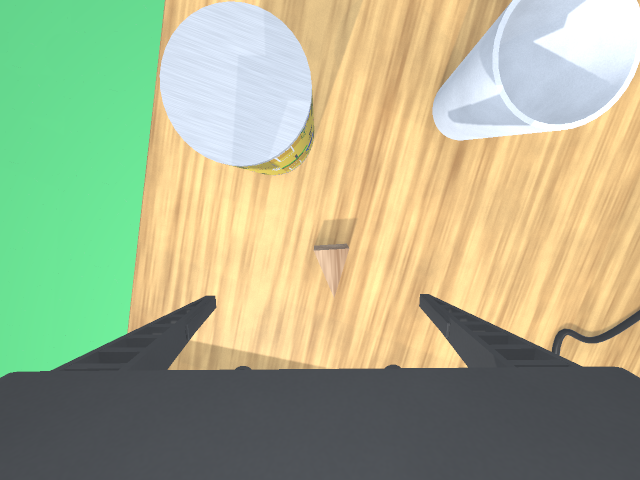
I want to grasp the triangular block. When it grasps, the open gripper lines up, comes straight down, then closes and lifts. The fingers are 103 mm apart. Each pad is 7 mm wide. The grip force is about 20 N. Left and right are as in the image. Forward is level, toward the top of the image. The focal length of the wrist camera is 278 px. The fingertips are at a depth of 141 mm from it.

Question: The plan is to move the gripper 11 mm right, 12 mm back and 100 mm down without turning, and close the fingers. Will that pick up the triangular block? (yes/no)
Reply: no

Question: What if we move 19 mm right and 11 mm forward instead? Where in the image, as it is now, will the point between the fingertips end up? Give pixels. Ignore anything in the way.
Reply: (355, 280)

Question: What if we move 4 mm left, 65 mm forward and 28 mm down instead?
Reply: (310, 171)
